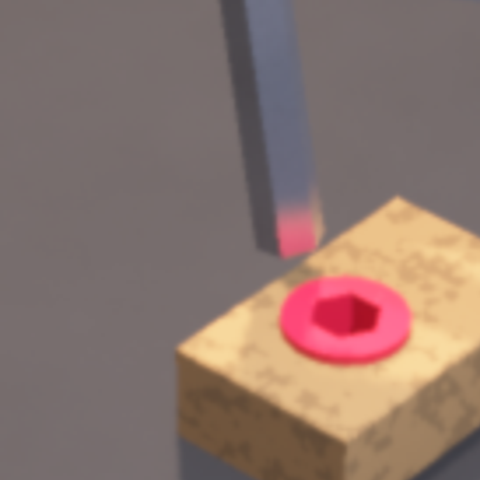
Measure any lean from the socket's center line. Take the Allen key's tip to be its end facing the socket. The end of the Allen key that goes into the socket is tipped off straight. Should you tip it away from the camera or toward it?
away

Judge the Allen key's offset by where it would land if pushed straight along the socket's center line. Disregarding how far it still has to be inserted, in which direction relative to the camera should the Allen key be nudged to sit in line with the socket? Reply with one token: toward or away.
toward

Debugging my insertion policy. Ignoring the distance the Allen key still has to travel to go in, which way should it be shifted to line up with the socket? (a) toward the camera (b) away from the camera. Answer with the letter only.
a

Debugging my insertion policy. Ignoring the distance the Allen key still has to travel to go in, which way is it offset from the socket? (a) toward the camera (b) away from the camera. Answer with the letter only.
b

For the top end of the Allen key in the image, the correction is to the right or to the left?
right

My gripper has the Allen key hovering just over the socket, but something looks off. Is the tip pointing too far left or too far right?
Too far right.

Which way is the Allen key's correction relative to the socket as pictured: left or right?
Right

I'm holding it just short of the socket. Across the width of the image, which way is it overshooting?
To the left.
